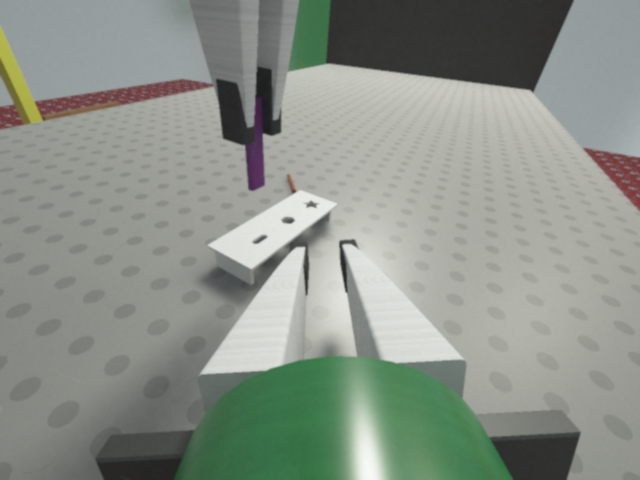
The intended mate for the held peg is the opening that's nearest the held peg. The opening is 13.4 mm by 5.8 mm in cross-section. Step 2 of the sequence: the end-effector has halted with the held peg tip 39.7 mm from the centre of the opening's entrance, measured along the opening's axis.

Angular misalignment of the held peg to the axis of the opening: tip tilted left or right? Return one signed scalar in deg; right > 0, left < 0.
0
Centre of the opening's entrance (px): (259,239)
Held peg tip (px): (256,186)
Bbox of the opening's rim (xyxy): [251, 234, 267, 244]
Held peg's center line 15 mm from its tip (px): (255,163)
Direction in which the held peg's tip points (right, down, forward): [-0.07, 0.81, 0.58]
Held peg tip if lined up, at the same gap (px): (257,187)
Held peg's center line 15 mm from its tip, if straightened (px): (255,163)
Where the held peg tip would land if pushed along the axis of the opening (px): (259,239)
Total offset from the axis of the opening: 0 mm
